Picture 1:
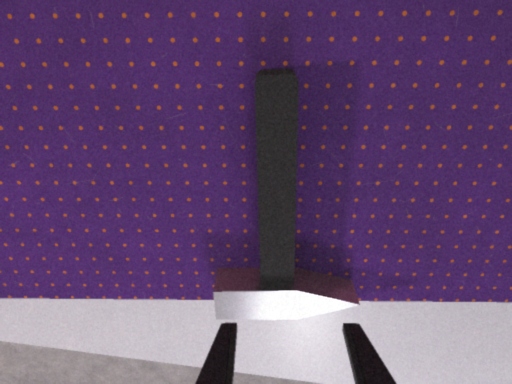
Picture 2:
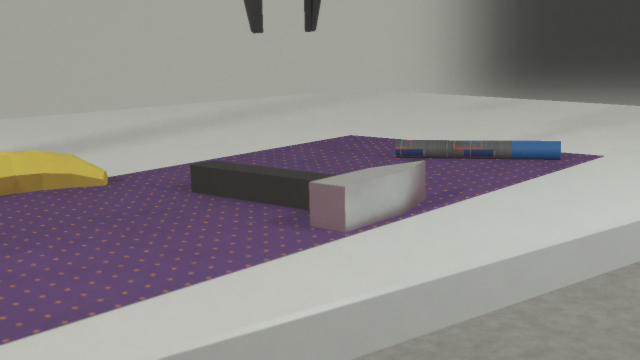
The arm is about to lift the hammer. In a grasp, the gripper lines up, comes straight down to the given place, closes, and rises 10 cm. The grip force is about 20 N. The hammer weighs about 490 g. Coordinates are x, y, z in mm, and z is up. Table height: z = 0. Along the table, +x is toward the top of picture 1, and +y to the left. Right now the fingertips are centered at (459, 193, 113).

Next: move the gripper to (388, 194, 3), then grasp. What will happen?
A finger hits the hammer on the way in.
